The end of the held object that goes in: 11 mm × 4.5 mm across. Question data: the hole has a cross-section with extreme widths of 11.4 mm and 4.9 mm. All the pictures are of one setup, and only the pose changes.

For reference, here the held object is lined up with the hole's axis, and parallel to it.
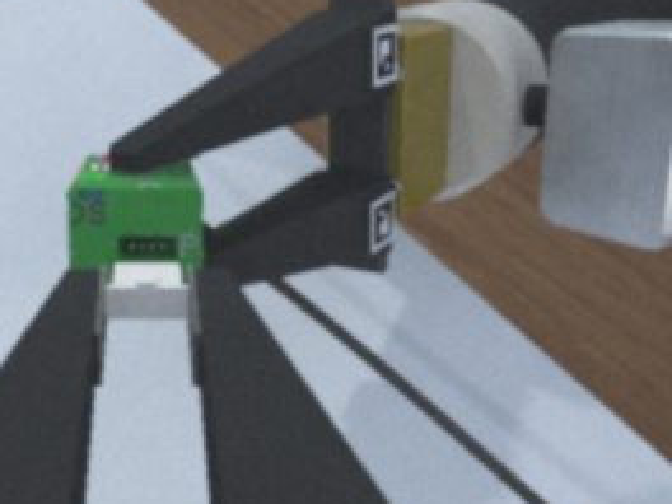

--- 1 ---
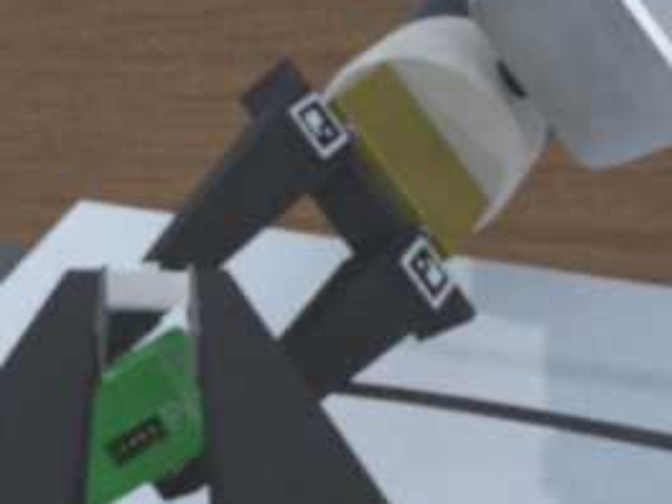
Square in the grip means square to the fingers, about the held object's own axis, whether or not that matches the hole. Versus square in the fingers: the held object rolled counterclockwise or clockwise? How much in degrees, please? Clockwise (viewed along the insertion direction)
1° clockwise
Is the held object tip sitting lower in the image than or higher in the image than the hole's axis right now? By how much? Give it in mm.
25.7 mm higher
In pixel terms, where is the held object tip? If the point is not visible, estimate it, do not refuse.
(139, 296)
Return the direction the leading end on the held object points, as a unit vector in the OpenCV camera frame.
[-0.08, 0.13, 0.99]

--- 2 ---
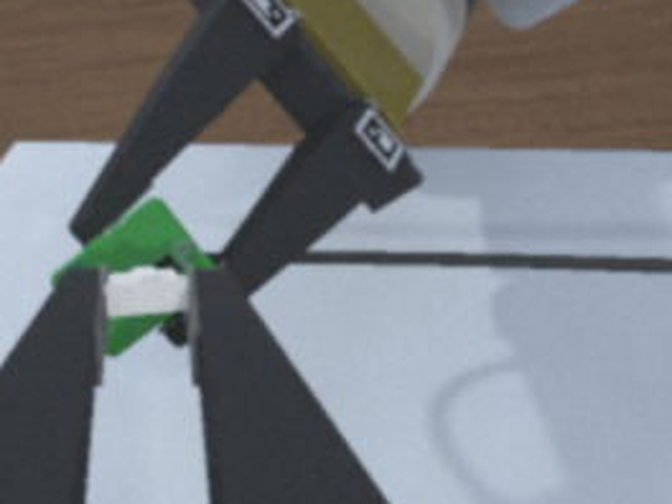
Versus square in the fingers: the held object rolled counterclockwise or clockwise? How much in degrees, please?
5° counterclockwise
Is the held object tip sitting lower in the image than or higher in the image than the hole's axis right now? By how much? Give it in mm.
0.5 mm higher
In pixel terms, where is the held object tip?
(142, 284)
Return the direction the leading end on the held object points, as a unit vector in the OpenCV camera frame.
[-0.05, -0.08, 1.00]

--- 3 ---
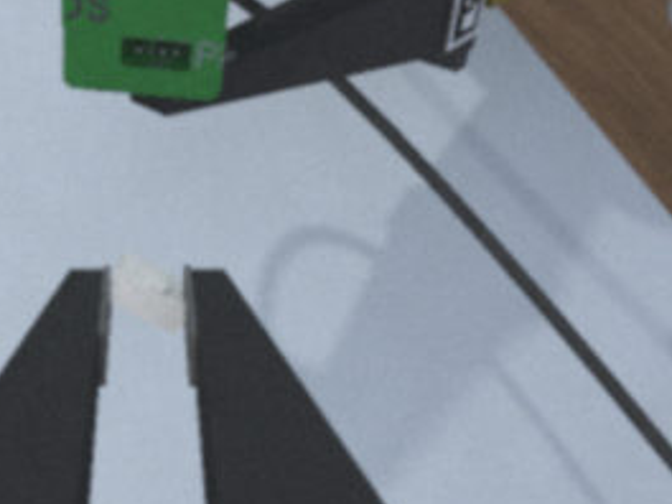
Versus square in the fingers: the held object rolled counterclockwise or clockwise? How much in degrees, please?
27° clockwise
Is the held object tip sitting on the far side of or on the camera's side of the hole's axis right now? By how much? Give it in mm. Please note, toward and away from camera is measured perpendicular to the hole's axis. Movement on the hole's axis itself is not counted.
34.1 mm to the far side
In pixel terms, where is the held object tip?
(147, 275)
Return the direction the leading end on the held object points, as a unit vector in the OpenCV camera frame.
[0.01, -0.24, 0.97]

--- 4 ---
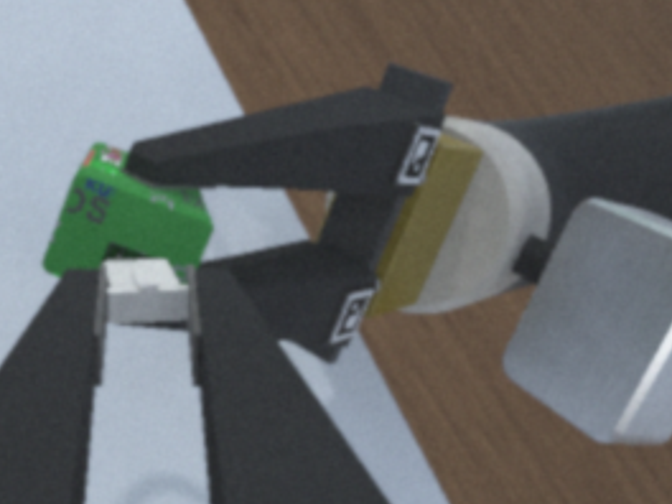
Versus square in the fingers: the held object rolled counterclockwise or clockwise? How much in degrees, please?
0°
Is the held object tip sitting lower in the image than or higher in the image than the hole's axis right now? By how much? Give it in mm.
0.1 mm higher
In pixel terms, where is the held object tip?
(134, 272)
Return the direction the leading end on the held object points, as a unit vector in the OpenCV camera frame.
[-0.14, -0.29, 0.95]

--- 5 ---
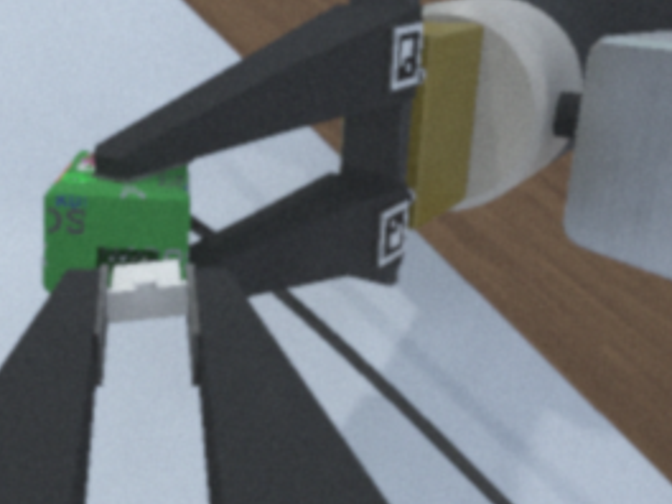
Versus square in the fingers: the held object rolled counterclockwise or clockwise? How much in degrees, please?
6° counterclockwise
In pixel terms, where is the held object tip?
(147, 275)
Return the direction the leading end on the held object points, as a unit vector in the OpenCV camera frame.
[0.01, -0.24, 0.97]
